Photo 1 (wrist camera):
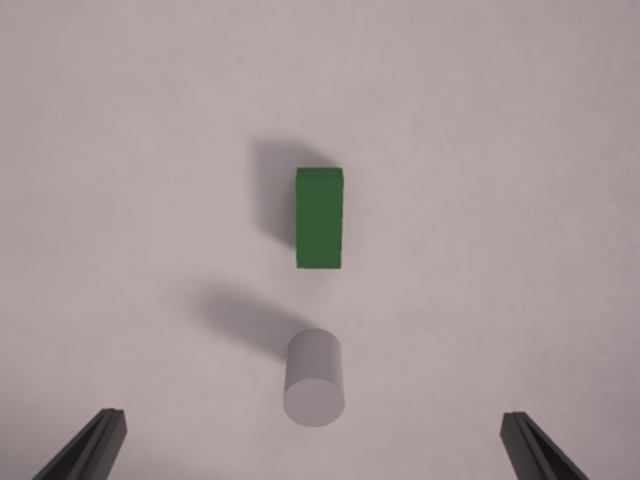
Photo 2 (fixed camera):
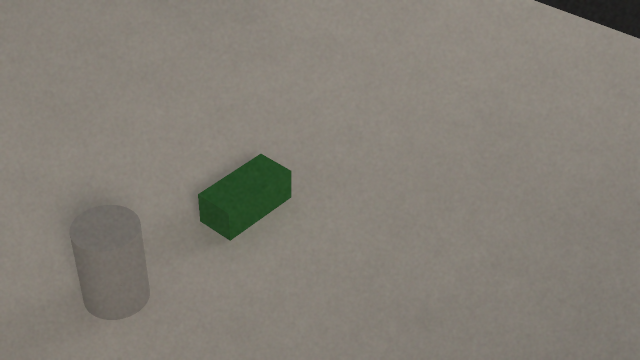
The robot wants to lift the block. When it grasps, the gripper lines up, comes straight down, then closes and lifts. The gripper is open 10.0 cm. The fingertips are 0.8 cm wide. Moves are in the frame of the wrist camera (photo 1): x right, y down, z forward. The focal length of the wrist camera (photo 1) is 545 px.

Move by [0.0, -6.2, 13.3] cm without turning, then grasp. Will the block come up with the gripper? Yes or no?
Yes

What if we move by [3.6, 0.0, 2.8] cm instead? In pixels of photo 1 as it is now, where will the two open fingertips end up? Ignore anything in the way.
[270, 390] and [583, 393]

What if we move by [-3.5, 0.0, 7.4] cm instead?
[105, 359] and [354, 361]

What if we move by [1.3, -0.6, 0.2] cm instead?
[176, 395] and [546, 399]

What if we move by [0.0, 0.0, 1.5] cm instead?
[144, 402] and [483, 405]

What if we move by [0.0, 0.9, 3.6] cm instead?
[165, 411] and [465, 413]

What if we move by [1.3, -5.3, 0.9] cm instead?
[185, 223] and [536, 226]

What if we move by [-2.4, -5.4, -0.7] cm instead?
[24, 215] and [417, 219]

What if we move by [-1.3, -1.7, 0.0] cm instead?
[76, 357] and [451, 360]
